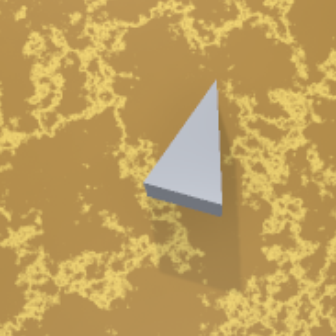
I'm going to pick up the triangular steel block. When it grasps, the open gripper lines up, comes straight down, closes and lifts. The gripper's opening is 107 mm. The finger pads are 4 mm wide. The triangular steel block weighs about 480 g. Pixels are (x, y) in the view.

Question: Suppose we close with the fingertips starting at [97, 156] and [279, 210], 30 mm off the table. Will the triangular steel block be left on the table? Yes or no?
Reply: No
